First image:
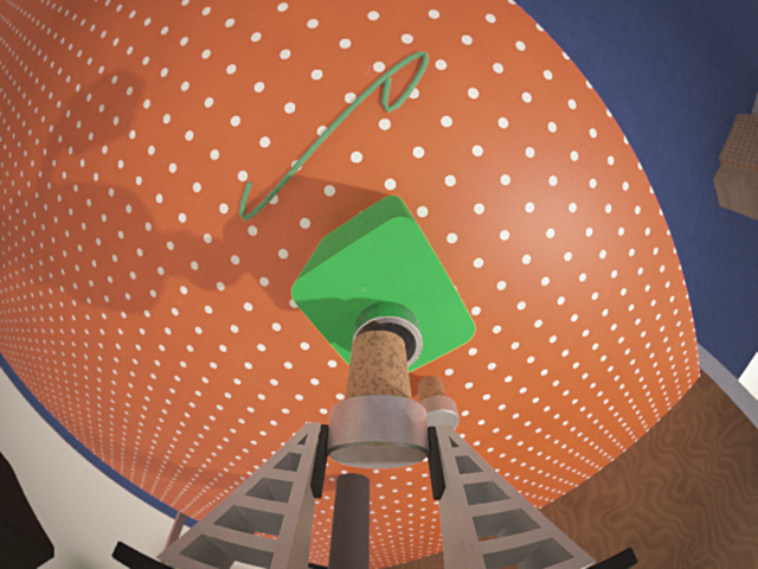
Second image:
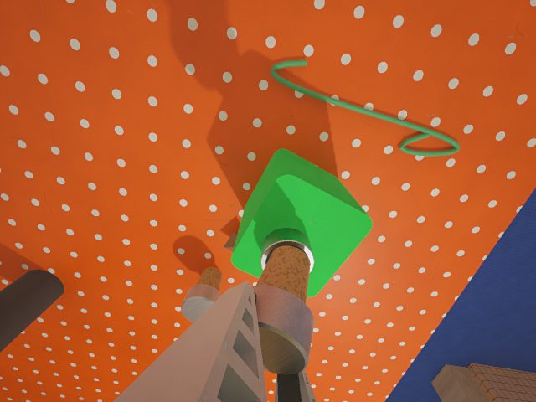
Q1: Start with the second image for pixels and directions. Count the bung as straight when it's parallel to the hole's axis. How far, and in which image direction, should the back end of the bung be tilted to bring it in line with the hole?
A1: 17° to the right
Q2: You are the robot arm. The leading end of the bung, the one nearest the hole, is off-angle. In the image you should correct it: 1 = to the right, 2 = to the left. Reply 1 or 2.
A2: 2
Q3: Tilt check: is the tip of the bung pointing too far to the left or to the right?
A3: right
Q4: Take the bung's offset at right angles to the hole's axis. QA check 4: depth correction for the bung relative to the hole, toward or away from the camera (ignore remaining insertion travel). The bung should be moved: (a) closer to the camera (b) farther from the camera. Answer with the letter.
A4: b
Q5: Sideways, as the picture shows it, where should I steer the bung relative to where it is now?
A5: Further left
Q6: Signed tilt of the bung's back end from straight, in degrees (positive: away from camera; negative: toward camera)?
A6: +7°
